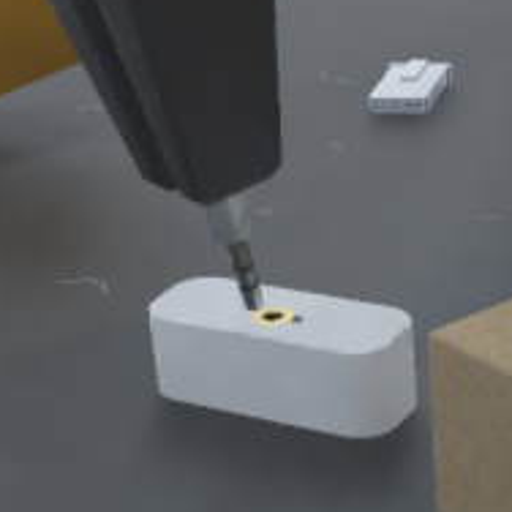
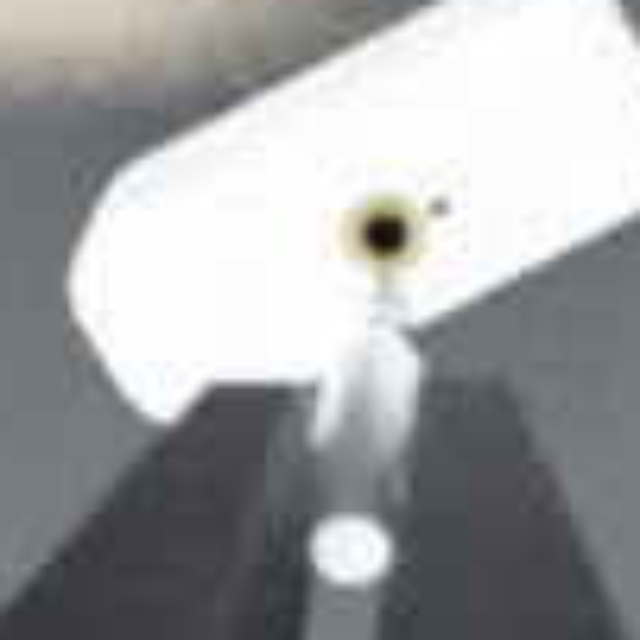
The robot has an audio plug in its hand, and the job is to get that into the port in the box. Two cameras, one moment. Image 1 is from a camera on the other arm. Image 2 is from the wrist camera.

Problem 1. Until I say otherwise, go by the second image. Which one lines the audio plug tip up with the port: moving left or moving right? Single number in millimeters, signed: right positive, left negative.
-0.5
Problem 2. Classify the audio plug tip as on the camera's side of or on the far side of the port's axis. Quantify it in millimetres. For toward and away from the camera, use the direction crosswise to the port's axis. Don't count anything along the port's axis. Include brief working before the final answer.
The second image: tip at (390, 288), port at (385, 234)
The first image: tip at (255, 308), port at (273, 316)
Let g be the gap along the axis, d the offset away from the second image's camera, and s the offset to the right in the second image
s ≈ 0.5 mm
In the second image it looks 4.1 mm out along the axis: 0.31 g + 0.95 d = 4.1
In the first image it looks 1.6 mm out along the axis: 0.91 g - 0.18 d - 0.38 s = 1.6
Solving: g = 2.6 mm, d = 3.5 mm
So: far side, 3.5 mm
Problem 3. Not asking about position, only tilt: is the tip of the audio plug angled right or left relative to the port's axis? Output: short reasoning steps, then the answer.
Tip at (390, 288)
30 mm back along its center line: (356, 508)
If it were straight, that would be at (384, 446)
The difference has a component of 25.8 px left
At about 15.65 px/mm, that's 25.8 / 15.65 = 1.6 mm
Its rear end leans asin(1.6 / 30) = 3° that way, so its tip points right
So: right
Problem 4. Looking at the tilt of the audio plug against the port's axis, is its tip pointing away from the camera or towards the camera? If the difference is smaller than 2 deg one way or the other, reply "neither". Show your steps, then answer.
If it were straight, the audio plug would be seen about 20° from end-on
It's seen about 28° from end-on
Its rear end leans 28 - 20 = 8° away from the camera, so its tip points towards the camera
So: towards
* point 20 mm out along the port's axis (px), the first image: (262, 207)
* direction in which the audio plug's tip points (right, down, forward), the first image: [0.23, 0.87, 0.44]
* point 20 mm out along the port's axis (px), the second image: (381, 325)
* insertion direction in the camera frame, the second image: [-0.06, -0.26, 0.96]
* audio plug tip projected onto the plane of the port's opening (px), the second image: (390, 276)
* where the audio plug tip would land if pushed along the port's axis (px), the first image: (256, 322)
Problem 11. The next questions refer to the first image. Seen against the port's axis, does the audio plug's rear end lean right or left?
left
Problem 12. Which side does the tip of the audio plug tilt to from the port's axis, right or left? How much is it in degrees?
right, 9 deg
